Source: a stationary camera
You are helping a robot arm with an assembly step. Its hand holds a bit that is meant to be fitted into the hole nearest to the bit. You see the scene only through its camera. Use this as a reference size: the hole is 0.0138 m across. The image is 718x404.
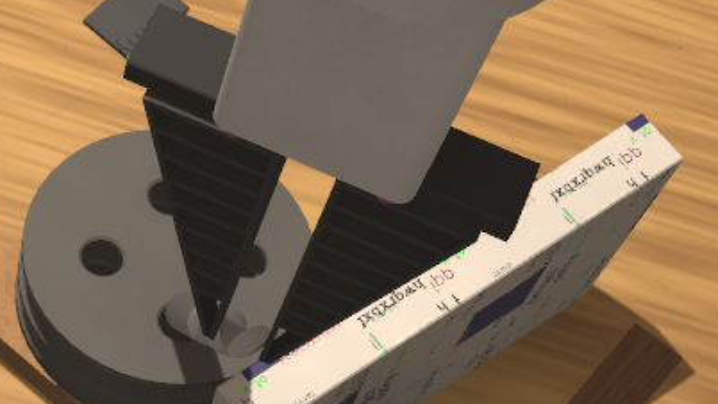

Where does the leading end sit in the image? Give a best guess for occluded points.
[184, 311]
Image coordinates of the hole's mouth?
[180, 321]
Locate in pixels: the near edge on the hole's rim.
[174, 338]
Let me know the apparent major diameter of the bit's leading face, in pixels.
31 px
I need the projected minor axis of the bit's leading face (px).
31 px
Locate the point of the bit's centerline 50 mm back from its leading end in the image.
[211, 324]
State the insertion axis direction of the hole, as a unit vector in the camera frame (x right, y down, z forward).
[-0.09, 0.42, 0.90]
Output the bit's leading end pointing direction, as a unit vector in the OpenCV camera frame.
[-0.06, -0.17, 0.98]
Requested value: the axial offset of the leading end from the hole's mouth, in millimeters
3.8 mm
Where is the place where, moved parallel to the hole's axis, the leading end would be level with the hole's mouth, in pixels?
[182, 317]
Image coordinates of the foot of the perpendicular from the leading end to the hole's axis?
[182, 314]
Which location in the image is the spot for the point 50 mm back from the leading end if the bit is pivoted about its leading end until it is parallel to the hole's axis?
[213, 223]
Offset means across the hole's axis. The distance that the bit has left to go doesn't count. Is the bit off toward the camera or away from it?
away
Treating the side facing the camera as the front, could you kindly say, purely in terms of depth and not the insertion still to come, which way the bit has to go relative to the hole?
Toward the front
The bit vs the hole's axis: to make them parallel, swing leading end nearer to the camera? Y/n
yes
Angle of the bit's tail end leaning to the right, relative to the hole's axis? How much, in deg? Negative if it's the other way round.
+10
